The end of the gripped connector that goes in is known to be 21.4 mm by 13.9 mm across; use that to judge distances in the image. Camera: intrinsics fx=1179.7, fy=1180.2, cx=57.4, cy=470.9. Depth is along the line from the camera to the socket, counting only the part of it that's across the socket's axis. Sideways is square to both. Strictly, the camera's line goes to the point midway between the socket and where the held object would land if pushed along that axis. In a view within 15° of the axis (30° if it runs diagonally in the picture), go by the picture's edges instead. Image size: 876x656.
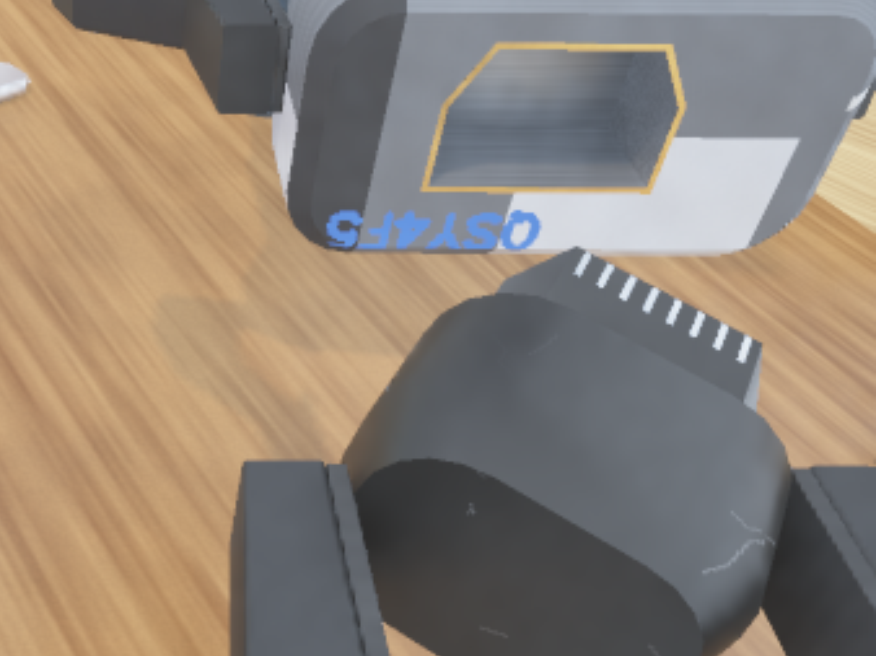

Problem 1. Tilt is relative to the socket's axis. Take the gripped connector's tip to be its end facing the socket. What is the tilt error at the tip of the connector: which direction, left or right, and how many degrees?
Right, 23°
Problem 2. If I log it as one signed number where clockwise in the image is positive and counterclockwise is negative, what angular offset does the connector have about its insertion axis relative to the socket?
13°
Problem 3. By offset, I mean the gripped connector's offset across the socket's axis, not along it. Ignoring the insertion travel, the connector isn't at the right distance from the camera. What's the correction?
Bring it closer to the camera.
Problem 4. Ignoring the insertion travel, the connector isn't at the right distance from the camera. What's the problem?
It's too far from the camera.
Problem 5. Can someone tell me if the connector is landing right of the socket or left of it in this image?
It's landing left of it.
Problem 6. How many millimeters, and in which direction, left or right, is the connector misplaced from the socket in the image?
4.7 mm, left
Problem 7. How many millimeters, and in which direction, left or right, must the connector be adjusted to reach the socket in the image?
4.7 mm, right
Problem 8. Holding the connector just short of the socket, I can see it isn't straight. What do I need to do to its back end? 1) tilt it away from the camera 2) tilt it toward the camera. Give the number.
1
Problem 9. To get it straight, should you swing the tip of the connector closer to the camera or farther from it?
closer
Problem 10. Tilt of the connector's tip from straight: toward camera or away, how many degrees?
Away, 23°
